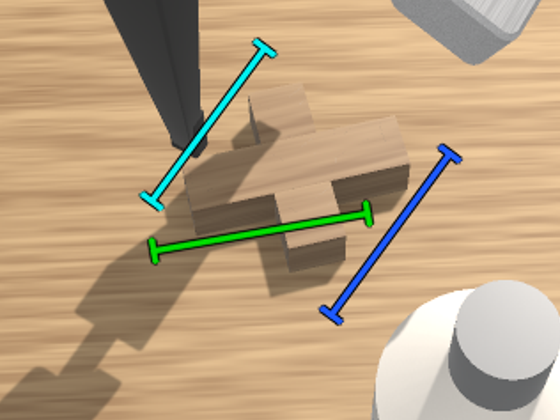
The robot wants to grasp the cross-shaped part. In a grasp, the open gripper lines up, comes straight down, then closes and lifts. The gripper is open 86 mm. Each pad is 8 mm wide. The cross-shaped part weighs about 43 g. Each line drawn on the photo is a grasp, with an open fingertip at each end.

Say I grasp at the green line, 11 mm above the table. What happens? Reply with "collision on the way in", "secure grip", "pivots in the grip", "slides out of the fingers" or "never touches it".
secure grip
